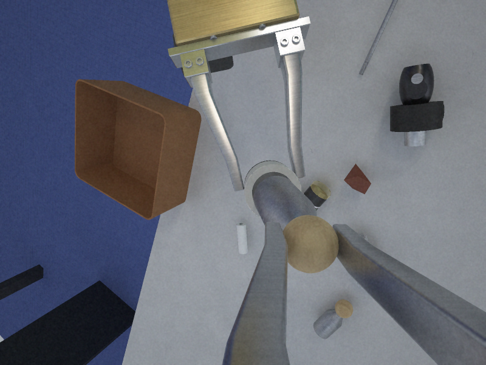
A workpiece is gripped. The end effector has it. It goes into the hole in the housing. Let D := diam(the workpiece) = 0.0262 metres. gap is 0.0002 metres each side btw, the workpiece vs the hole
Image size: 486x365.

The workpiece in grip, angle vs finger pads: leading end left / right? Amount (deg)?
left, 8.6°
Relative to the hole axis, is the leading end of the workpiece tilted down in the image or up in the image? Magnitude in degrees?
up, 7.5°
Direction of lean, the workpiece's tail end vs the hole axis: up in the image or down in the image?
down
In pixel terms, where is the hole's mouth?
(273, 192)
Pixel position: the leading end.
(274, 196)
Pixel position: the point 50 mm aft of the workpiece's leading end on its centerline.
(304, 237)
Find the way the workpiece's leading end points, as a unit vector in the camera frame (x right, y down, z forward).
[-0.15, -0.31, 0.94]
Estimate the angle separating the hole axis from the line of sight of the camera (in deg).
14.0°
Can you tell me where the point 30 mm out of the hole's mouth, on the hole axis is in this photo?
(279, 205)
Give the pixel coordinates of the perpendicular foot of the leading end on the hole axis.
(274, 196)
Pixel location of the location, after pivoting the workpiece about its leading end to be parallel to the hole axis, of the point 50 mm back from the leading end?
(288, 223)
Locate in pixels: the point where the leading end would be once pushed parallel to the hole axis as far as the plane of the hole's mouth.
(273, 192)
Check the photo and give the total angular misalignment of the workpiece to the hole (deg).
11.2°
